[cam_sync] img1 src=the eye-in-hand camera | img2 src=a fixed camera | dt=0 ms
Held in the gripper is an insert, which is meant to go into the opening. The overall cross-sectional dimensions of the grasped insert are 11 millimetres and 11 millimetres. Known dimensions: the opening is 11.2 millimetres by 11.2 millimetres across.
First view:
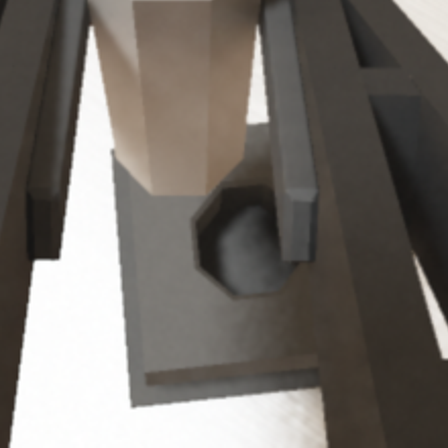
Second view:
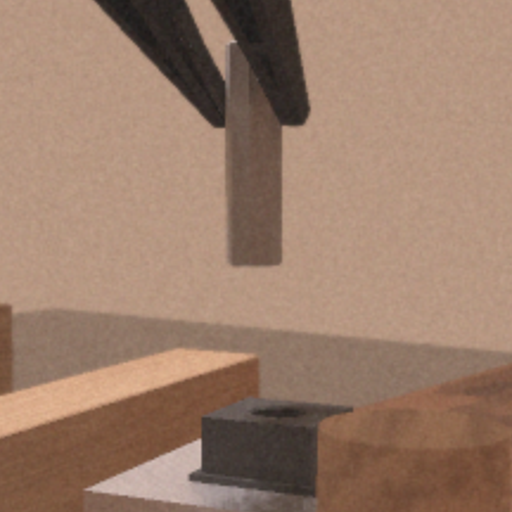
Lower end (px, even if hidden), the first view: (179, 134)
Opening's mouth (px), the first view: (250, 237)
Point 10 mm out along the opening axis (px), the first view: (255, 216)
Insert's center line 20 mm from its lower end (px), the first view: (177, 58)
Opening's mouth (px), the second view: (278, 411)
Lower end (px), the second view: (253, 265)
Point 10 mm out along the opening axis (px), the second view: (278, 364)
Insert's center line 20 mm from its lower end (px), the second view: (253, 170)
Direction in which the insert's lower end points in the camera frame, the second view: [0.01, 0.99, 0.11]
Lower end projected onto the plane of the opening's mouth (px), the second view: (253, 405)
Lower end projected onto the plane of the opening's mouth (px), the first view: (177, 212)

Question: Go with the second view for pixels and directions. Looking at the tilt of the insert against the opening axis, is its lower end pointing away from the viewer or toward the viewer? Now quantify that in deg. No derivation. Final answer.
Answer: Toward, 1.1 degrees

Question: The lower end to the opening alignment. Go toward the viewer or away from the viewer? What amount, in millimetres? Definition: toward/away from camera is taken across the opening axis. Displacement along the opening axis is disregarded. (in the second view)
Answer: Toward, 6.1 mm

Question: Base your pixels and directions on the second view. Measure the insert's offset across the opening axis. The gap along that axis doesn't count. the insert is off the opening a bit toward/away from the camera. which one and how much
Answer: away, 6.1 mm

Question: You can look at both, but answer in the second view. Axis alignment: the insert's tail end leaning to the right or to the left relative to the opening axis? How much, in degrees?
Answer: Left, 0.5 degrees

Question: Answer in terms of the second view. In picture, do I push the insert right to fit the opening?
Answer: Yes
